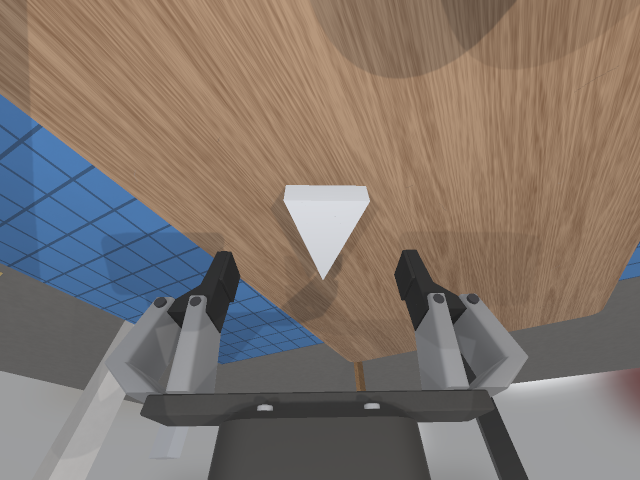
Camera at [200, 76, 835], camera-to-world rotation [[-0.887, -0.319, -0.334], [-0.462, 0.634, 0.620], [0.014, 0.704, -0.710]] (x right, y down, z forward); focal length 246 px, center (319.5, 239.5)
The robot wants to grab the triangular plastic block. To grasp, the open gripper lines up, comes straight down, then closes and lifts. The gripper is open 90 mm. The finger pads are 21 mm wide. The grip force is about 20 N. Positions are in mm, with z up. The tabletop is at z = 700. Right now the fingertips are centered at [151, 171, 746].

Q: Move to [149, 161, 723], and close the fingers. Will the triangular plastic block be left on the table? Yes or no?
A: Yes

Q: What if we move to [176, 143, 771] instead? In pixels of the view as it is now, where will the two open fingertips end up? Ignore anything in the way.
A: [173, 255] and [409, 252]

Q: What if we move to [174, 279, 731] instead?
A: [181, 316] and [288, 315]

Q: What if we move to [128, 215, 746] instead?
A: [253, 310] and [381, 309]

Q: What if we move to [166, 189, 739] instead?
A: [206, 265] and [356, 263]

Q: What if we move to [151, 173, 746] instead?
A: [235, 266] and [394, 265]

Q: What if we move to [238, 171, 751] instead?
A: [29, 214] and [242, 213]

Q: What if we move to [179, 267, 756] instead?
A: [163, 339] and [286, 337]
